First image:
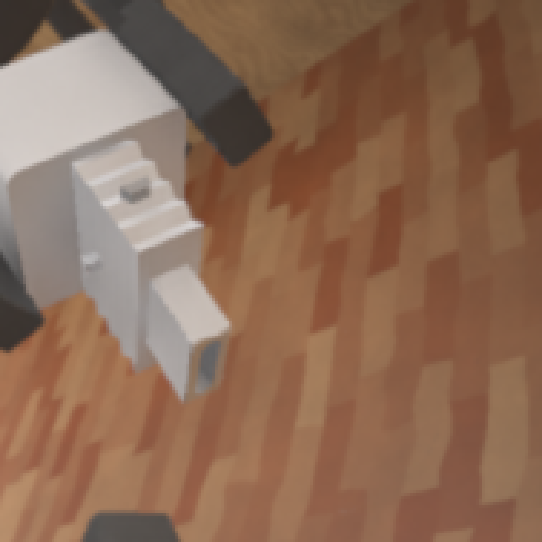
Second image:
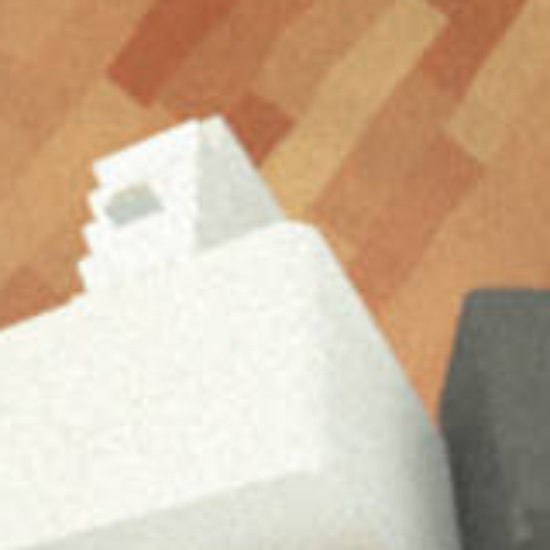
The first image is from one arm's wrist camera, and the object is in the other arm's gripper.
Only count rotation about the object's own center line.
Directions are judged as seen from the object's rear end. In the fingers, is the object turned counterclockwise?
Yes
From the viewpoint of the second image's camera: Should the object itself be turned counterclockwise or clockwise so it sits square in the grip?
Clockwise
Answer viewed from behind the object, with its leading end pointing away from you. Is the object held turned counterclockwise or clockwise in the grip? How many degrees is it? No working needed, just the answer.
Counterclockwise, 28°
